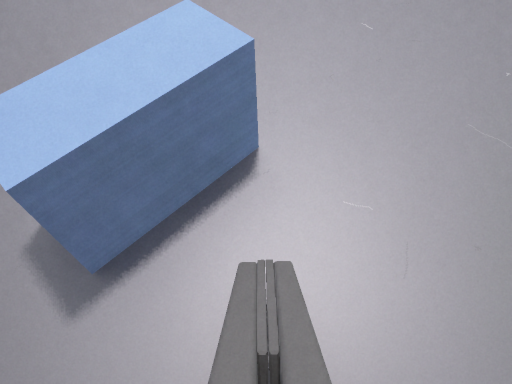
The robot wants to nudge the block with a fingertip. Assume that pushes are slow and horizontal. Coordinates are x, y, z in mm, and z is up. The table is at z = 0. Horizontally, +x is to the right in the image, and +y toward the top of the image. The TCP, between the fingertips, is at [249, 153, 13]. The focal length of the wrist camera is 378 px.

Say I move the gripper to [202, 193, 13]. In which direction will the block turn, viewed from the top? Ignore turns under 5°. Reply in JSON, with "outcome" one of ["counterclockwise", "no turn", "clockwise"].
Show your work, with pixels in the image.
The push goes from [265, 277] to [127, 167].
In the image, it goes mostly left.
The center of mass is at [139, 135]. Projected to the push's height, it's at [149, 157].
The push's line passes below the center of mass.
Pushing left, below the center of mass, turns it clockwise.
Answer: {"outcome": "clockwise"}

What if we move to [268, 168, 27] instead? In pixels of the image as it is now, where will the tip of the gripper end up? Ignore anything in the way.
[335, 205]

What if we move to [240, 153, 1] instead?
[236, 292]

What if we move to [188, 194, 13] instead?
[87, 165]

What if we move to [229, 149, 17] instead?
[193, 286]

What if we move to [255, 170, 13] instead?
[284, 225]
